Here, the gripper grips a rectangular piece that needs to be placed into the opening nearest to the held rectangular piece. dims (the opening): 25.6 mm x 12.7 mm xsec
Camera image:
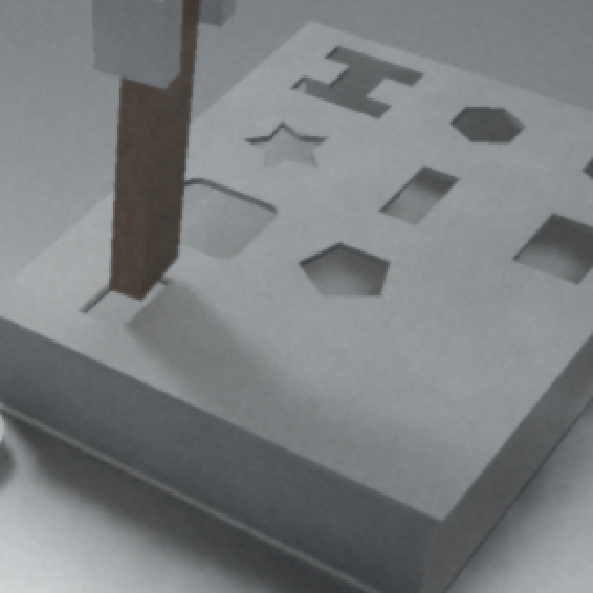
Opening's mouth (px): (126, 295)
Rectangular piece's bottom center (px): (144, 273)
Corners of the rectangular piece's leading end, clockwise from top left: (146, 246), (178, 257), (141, 301), (108, 289)
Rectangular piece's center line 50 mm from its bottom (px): (154, 128)
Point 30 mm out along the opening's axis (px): (129, 212)
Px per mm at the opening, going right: 3.5
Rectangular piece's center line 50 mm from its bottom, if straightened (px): (150, 129)
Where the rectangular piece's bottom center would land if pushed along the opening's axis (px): (143, 290)
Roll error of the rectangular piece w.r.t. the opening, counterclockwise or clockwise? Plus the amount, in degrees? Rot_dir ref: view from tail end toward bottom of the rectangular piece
Counterclockwise, 6 degrees
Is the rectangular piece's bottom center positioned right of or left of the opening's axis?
Right
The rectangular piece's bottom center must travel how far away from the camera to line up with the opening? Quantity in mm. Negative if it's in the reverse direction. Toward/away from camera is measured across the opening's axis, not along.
-2.5
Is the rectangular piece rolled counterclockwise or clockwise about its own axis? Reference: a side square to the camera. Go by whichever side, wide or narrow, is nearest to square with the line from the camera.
Clockwise
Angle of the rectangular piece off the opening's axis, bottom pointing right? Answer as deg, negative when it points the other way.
-1
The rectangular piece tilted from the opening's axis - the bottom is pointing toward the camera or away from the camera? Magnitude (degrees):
0 degrees
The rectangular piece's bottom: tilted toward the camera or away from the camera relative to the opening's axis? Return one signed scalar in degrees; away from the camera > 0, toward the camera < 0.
0
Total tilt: 1 degree
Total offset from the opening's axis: 5.4 mm
